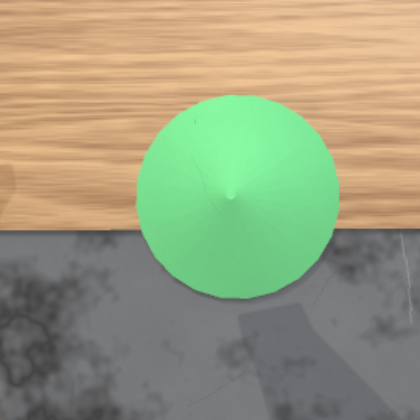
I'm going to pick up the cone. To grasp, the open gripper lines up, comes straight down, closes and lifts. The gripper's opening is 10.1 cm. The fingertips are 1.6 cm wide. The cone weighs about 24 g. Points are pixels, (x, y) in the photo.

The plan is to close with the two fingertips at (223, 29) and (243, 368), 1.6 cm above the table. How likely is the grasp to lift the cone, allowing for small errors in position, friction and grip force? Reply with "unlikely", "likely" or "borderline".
unlikely
